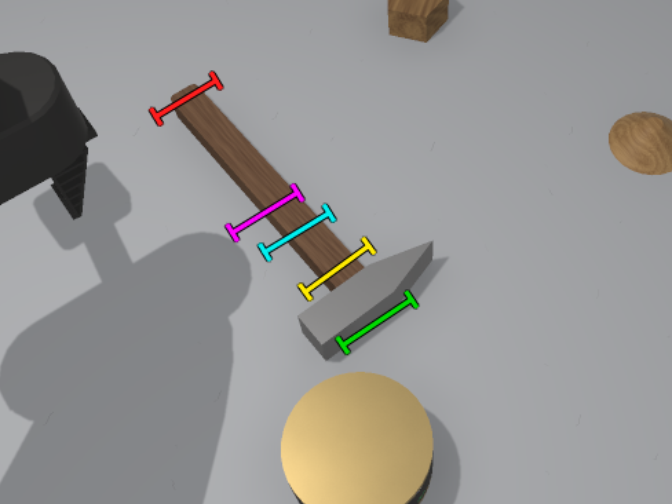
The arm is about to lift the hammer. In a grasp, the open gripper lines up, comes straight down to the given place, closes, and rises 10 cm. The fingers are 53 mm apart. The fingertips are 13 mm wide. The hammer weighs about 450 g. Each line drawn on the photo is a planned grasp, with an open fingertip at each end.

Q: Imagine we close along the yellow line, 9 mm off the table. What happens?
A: It's held firmly, and lifts cleanly.
